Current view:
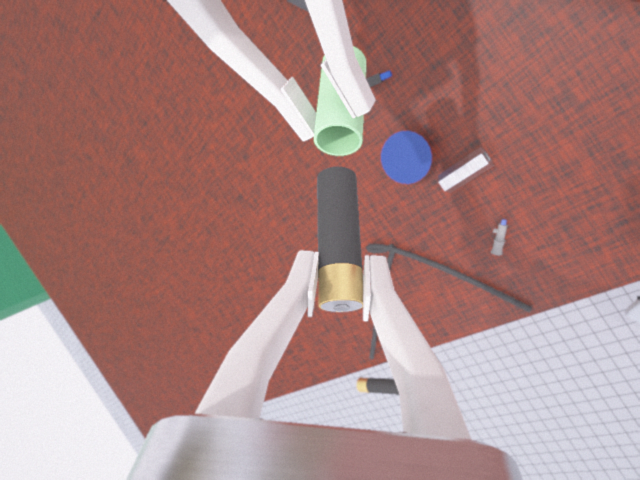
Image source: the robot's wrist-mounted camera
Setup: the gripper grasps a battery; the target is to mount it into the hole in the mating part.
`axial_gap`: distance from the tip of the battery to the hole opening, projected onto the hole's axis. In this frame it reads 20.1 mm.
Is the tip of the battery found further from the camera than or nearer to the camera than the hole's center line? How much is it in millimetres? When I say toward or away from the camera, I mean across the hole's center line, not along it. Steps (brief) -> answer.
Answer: Tip at [336, 177], hole at [337, 140]
Gap along the axis ≈ 20.1 mm
Pushed straight in, it lands at [339, 147]
Its miss has a component of 6.7 px further from the camera
Scale that way ≈ 1.19 px/mm
Offset = 6.7 / 1.19 = 5.6 mm
=> 5.6 mm further

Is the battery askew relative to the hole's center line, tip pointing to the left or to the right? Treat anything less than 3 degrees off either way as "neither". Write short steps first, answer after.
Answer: Tip at [336, 177]
50 mm back along its center line: [340, 265]
If it were straight, that would be at [329, 264]
The difference has a component of 10.4 px to the right
At about 2.1 px/mm, that's 10.4 / 2.1 = 5.0 mm
Its rear end leans asin(5.0 / 50) = 6° that way, so its tip points to the left
=> Left
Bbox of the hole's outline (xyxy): [316, 125, 359, 154]
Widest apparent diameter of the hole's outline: 43 px
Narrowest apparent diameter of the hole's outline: 28 px
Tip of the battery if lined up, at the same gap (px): [335, 171]
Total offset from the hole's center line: 5.7 mm
